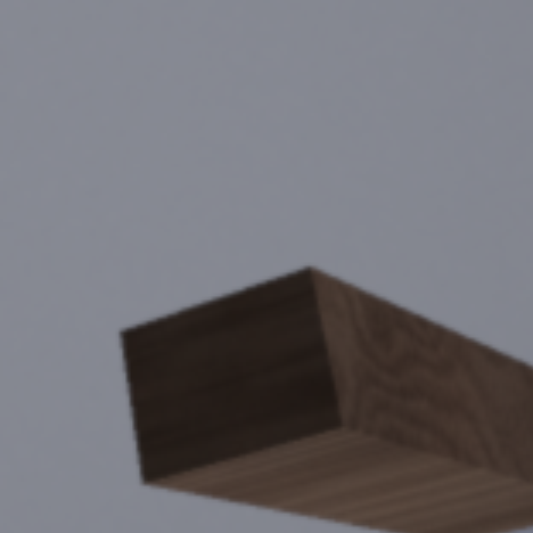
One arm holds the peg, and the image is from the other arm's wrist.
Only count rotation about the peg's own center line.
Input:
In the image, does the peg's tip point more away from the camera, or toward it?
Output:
Toward

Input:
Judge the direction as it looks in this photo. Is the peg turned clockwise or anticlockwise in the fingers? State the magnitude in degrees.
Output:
Anticlockwise, 22.5°
